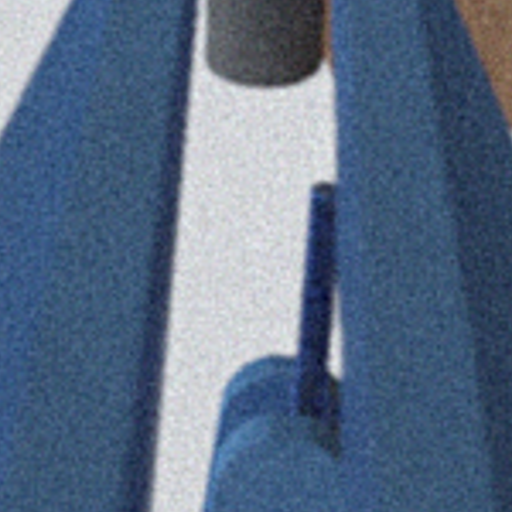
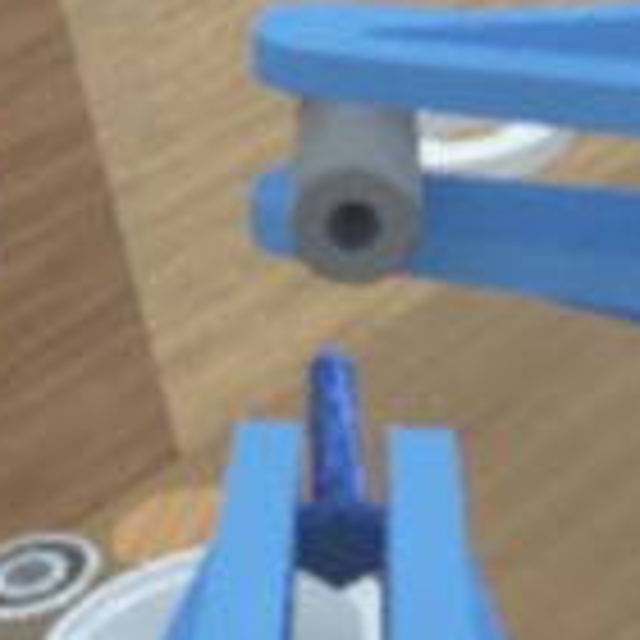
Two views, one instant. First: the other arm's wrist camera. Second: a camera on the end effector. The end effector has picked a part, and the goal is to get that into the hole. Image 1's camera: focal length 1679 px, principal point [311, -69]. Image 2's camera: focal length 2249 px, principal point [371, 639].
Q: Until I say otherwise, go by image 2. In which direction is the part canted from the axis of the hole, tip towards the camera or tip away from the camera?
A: away

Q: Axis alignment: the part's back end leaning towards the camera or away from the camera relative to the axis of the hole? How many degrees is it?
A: towards, 2°

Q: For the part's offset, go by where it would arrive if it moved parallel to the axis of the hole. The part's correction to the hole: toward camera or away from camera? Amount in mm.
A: Toward camera, 5.3 mm.
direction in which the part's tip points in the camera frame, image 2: [-0.04, -0.53, 0.85]
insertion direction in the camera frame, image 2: [0.01, -0.55, 0.83]
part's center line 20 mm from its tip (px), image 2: [339, 521]
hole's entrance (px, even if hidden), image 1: [263, 66]
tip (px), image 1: [327, 188]

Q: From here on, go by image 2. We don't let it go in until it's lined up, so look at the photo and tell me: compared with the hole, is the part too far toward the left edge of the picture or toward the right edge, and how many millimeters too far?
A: Toward the left edge, 1.0 mm

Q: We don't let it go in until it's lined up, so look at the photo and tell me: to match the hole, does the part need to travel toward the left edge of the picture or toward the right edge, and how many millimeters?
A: Toward the right edge, 1.0 mm
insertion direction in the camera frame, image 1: [0.04, -0.94, -0.35]
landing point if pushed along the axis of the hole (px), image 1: [333, 62]
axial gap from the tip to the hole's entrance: 10.8 mm
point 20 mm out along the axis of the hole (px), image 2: [347, 362]
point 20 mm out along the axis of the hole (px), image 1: [255, 296]

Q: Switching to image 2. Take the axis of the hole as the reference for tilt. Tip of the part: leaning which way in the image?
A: Left

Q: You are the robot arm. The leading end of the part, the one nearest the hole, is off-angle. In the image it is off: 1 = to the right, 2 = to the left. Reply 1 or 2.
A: 2
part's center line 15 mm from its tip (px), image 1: [312, 357]
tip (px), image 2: [330, 370]
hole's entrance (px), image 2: [353, 225]
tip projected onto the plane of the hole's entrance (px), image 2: [334, 298]

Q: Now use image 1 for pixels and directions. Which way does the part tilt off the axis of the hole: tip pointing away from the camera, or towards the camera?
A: away

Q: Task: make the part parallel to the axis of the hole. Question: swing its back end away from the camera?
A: yes

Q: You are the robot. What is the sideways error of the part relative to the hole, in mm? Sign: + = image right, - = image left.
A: +5.3 mm
